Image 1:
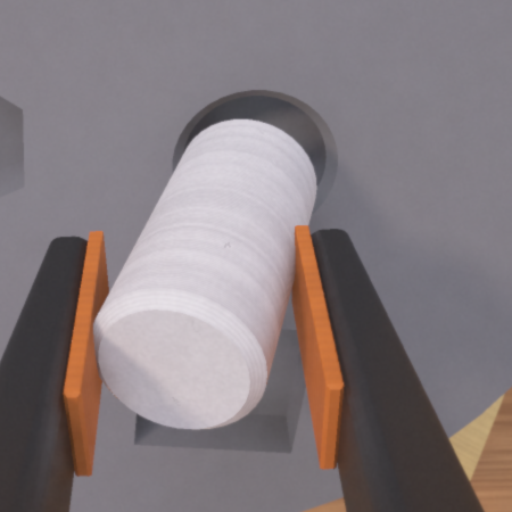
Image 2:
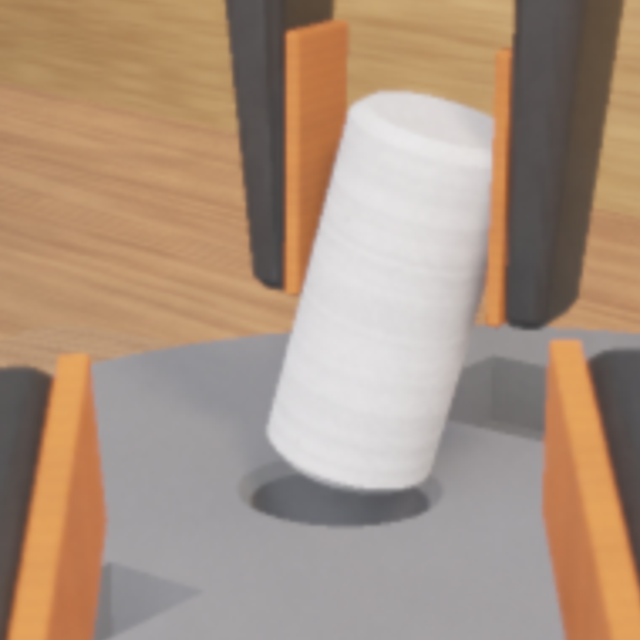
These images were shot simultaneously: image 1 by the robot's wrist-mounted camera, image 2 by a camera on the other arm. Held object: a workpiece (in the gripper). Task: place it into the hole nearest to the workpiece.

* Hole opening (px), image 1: (255,167)
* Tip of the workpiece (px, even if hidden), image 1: (249,177)
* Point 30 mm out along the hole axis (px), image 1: (267,255)
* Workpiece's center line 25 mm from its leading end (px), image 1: (220,252)
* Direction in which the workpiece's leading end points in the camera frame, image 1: [0.23, -0.57, 0.79]
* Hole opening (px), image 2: (340,489)
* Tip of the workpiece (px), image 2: (346,458)
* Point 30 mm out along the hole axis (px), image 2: (343,300)
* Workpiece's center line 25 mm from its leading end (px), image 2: (387,310)
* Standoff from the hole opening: 5.6 mm
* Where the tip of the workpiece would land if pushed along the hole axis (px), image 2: (345,492)
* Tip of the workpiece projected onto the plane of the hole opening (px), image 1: (247,163)
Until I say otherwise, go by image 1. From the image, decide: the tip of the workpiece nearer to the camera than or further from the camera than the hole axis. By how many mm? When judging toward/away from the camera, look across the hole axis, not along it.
1.1 mm nearer
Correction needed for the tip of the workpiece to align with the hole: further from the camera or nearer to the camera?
Further
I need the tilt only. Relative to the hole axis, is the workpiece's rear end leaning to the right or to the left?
Left
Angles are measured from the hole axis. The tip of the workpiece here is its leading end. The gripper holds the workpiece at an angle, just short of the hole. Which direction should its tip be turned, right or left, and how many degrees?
Left, 15 degrees
